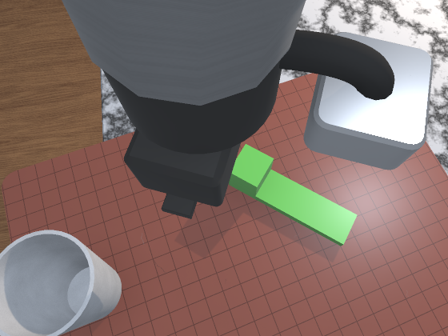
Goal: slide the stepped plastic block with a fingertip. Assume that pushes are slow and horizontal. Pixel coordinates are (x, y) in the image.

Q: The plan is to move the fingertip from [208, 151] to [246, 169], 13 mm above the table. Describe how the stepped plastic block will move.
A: It slides along with almost no turn.

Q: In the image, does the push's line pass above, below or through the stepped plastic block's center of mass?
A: Through it

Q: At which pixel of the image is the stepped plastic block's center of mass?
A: [275, 187]
